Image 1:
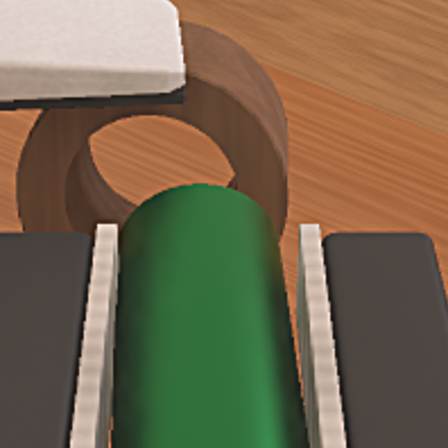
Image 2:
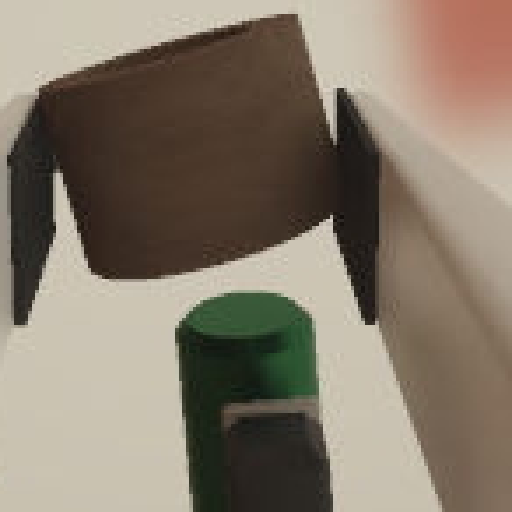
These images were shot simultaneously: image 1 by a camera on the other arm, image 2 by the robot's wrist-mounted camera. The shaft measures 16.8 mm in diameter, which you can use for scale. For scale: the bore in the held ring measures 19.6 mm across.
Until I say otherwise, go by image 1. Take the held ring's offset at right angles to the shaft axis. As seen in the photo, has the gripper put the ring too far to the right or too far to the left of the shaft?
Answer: It has put it too far to the left.

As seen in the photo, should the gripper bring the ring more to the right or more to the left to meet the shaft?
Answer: It should bring it more to the right.

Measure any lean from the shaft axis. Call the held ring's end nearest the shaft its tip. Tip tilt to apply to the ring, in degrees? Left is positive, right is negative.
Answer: -5.1°

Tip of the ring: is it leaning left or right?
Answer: Left.

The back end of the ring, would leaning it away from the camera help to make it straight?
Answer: No

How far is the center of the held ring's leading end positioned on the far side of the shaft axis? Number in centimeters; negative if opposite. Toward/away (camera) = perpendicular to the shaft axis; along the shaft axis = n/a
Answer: 0.2

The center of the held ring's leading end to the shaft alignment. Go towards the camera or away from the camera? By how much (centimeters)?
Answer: 0.2 cm towards
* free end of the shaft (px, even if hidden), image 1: (197, 244)
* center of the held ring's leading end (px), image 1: (151, 198)
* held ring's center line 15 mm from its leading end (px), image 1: (162, 154)
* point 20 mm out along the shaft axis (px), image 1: (191, 147)
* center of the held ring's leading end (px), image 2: (218, 228)
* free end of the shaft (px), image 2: (243, 313)
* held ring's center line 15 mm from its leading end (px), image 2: (182, 102)
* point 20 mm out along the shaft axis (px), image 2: (229, 151)
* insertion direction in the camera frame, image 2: [0.09, 0.99, 0.13]
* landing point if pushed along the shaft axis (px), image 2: (227, 331)
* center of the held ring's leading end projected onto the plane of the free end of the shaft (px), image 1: (151, 261)

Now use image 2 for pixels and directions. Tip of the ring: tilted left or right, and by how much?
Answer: Right by 10.9°

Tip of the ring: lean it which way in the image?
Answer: Left

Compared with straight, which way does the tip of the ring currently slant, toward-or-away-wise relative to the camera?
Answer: Toward the camera

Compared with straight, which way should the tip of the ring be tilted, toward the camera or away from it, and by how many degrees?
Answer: Away from the camera, 5.4°
